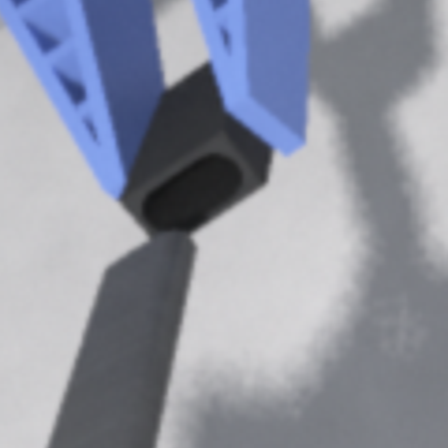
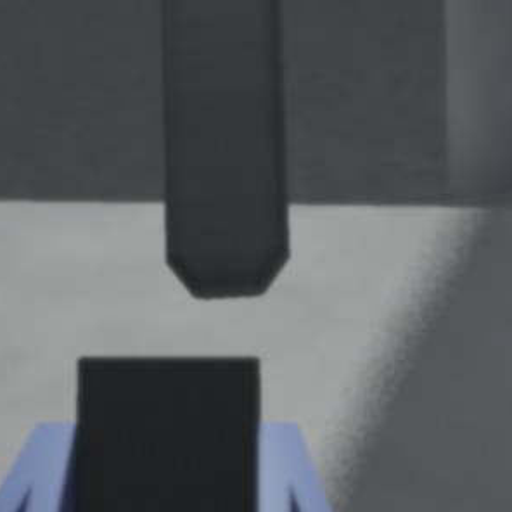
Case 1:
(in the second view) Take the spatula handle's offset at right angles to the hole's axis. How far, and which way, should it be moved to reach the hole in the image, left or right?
6 mm left

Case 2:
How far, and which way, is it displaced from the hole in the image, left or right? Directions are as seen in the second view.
6 mm right

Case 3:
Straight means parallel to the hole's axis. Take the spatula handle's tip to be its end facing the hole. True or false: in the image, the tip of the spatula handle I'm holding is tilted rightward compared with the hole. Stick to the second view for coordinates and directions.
True

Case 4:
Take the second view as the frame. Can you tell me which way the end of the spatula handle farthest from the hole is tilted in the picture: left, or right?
Left
